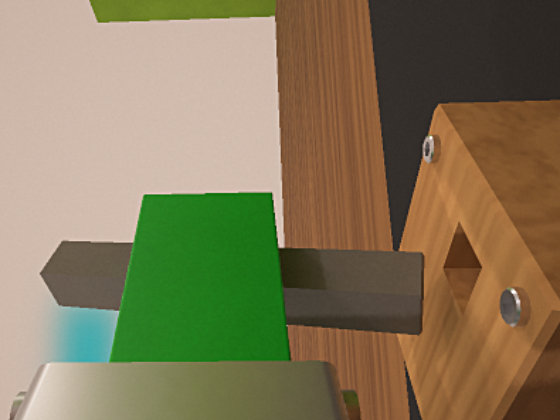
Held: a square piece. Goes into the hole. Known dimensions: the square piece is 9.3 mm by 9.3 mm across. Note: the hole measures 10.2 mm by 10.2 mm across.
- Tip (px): (423, 293)
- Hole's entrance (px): (460, 267)
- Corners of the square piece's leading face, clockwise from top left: (424, 255), (423, 295), (422, 331), (422, 292)
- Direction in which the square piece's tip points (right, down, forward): [0.94, 0.03, -0.35]
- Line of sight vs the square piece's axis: 89°
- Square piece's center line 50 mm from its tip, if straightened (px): (110, 297)
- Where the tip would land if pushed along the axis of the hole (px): (452, 293)
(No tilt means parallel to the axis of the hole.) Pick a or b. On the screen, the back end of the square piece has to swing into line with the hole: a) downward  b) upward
a
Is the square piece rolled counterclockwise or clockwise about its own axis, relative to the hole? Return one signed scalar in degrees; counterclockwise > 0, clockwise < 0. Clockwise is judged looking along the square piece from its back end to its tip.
-1
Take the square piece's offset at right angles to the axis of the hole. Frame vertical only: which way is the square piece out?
Toward the bottom
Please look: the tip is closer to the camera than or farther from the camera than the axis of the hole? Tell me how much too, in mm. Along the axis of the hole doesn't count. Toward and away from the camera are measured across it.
Farther, 3.5 mm
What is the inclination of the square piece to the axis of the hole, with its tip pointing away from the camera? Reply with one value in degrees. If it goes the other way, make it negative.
-18
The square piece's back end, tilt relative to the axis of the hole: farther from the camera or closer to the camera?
Farther
